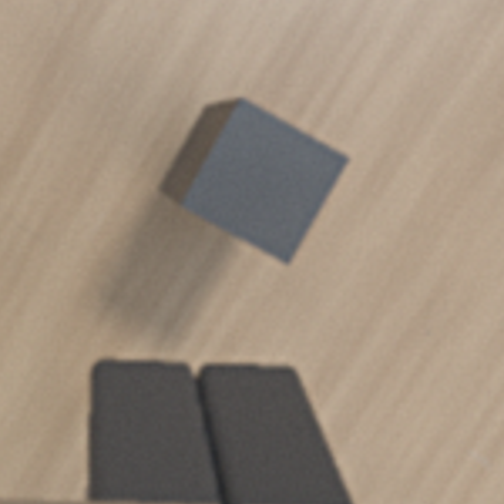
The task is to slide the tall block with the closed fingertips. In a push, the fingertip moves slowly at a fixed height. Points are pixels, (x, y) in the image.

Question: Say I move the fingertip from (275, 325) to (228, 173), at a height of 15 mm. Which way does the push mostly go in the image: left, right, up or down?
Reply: up

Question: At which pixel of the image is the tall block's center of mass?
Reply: (241, 175)

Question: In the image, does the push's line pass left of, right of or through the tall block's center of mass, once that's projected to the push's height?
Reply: Through it

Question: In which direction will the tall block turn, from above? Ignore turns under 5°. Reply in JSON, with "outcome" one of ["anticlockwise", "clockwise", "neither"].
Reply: {"outcome": "neither"}
